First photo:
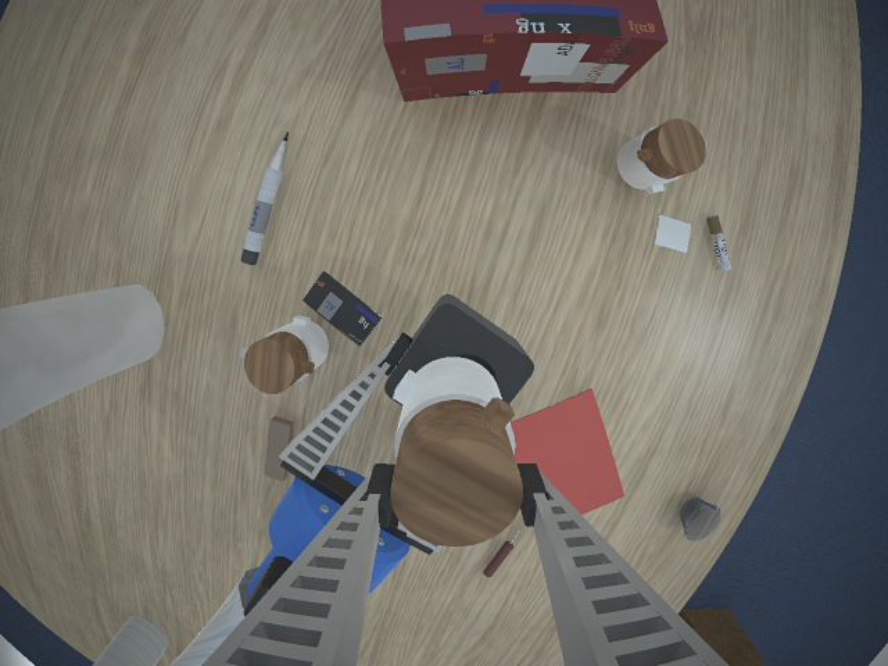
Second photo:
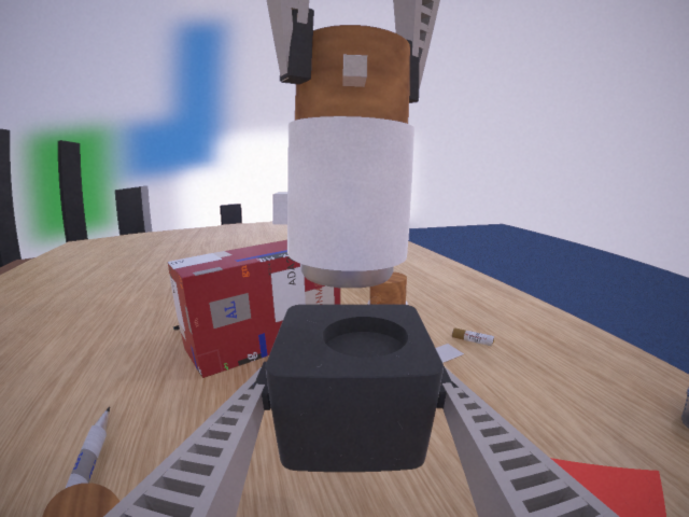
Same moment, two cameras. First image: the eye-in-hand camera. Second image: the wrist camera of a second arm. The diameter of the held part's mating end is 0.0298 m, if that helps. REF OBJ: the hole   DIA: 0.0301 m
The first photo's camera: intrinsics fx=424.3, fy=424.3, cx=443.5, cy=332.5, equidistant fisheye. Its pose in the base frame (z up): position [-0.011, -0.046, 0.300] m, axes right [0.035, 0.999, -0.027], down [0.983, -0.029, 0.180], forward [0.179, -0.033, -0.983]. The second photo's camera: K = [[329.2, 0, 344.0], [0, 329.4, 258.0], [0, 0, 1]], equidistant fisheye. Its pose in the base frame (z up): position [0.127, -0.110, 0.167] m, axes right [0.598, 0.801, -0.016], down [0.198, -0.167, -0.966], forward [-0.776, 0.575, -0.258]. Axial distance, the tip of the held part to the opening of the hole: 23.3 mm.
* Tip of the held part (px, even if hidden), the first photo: (452, 396)
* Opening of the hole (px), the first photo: (465, 385)
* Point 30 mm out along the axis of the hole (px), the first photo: (467, 408)
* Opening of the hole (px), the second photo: (365, 334)
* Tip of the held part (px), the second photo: (346, 272)
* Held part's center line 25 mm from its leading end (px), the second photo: (349, 194)
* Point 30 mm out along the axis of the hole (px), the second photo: (367, 251)
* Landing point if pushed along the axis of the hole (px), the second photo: (346, 336)
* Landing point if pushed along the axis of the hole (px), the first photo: (452, 379)
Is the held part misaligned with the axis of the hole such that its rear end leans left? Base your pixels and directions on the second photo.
No
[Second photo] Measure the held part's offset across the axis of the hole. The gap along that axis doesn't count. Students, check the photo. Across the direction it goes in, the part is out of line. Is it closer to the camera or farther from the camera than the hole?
Closer
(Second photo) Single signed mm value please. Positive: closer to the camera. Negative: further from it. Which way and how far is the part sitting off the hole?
1.3
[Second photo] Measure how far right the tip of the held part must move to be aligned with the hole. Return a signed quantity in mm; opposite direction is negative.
6.5
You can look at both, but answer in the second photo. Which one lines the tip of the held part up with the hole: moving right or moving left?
Right
